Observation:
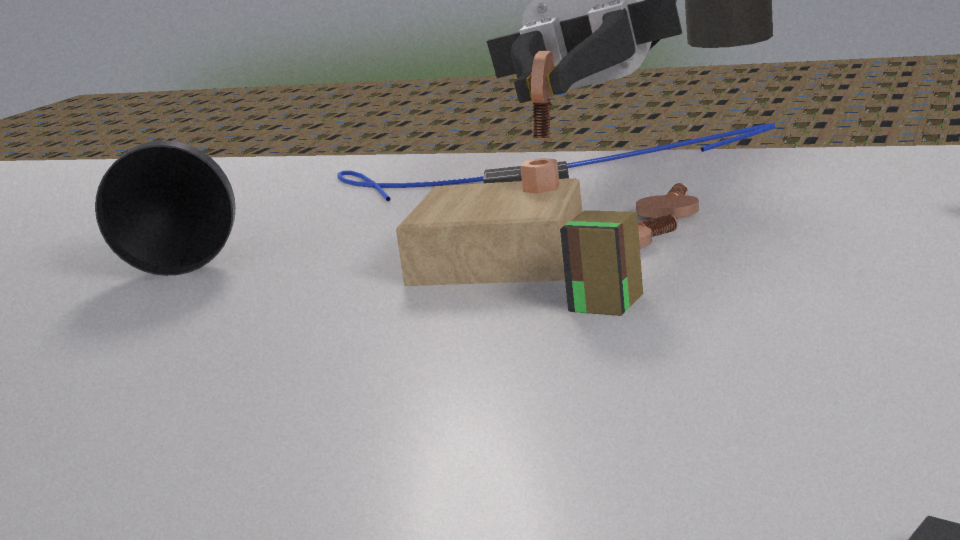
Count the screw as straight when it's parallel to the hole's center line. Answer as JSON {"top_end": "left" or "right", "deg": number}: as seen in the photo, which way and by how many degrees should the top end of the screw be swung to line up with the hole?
{"top_end": "left", "deg": 7}
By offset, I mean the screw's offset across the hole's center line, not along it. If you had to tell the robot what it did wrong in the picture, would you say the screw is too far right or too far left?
I'd say it's too far right.
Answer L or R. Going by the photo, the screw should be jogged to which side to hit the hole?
L
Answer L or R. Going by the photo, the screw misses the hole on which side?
R
